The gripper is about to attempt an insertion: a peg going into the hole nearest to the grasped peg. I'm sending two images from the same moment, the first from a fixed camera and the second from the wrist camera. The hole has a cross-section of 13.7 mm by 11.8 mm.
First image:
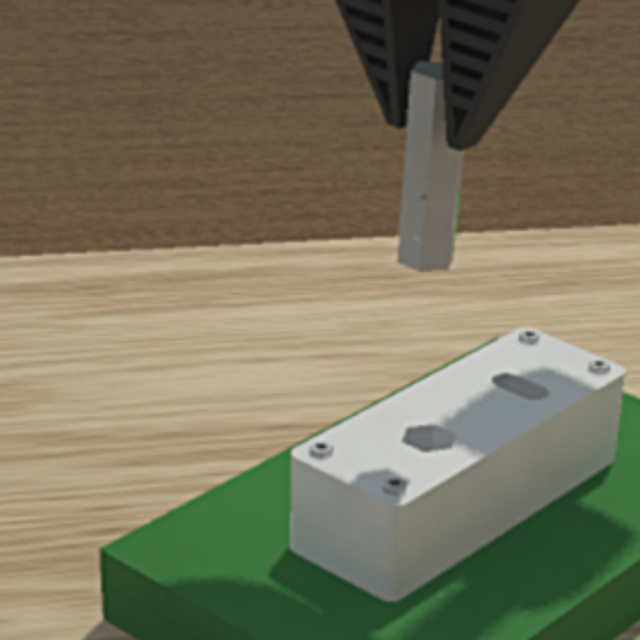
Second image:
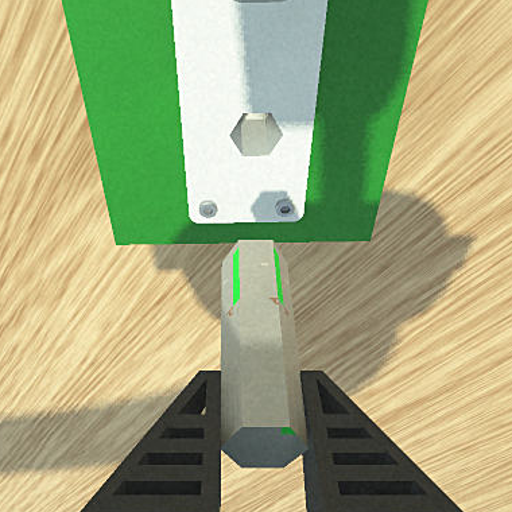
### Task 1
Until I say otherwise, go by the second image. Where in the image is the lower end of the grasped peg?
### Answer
[254, 262]

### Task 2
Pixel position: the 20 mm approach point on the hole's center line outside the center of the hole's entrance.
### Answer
[260, 181]

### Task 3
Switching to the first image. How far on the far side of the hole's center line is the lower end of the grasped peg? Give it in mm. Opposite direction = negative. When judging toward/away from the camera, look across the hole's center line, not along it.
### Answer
-0.5

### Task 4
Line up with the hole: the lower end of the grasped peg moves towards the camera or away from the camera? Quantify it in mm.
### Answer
0.5 mm away

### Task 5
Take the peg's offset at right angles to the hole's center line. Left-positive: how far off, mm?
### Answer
3.2 mm

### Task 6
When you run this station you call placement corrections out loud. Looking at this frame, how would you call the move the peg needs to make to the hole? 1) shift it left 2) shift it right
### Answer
2

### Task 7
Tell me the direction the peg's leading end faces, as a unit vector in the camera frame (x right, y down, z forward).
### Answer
[-0.09, 0.84, 0.53]

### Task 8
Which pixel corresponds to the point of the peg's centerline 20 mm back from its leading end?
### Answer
[432, 172]

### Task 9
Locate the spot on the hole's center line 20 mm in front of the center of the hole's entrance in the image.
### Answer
[433, 360]

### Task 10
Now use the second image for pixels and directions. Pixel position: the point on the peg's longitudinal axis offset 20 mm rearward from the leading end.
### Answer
[258, 337]

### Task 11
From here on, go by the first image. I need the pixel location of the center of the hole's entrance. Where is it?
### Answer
[429, 438]

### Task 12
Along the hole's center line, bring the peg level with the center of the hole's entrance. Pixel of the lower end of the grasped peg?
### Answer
[415, 438]

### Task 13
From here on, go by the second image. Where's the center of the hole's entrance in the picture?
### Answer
[256, 135]

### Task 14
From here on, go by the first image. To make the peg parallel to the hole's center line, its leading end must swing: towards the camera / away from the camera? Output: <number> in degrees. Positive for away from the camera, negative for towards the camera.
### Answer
3

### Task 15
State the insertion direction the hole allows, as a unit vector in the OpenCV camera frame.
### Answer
[-0.07, 0.82, 0.57]

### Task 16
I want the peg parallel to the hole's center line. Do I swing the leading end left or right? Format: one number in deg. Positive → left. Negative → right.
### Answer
-1

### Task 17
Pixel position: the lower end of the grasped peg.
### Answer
[425, 260]

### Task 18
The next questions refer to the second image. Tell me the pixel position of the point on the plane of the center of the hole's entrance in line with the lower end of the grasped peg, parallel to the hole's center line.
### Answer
[247, 143]

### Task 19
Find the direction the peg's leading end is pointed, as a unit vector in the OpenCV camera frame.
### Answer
[0.00, -0.71, 0.71]

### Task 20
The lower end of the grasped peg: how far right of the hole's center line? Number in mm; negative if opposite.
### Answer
-2.4

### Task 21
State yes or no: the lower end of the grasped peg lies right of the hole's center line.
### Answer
no
